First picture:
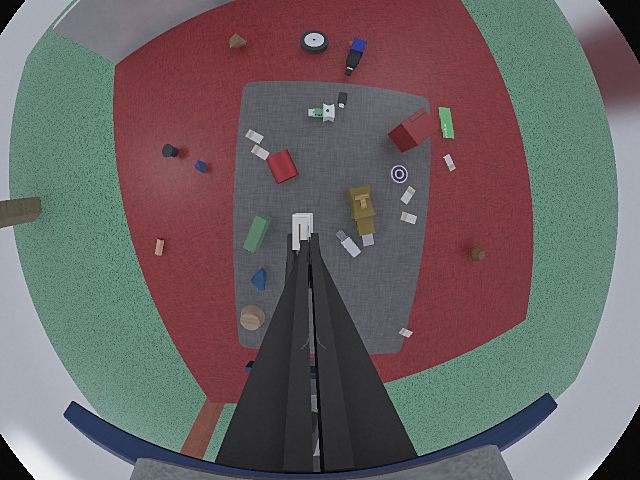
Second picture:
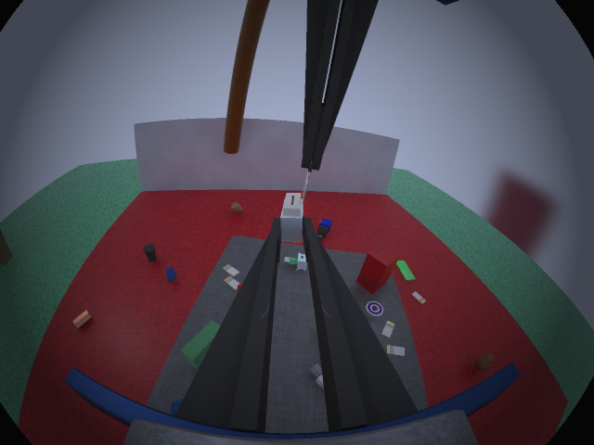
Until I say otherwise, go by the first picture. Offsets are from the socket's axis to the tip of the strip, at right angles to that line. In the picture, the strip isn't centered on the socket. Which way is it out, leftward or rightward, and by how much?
Rightward, 6.7 mm
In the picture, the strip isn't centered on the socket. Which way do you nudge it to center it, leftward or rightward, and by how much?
Leftward, 6.7 mm
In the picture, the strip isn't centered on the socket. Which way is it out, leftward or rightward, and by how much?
Rightward, 6.7 mm
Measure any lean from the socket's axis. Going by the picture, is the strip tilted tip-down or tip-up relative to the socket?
tip-up
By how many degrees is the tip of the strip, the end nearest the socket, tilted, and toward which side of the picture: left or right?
9.0° to the left
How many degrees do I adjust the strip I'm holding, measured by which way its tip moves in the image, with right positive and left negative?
9.0°
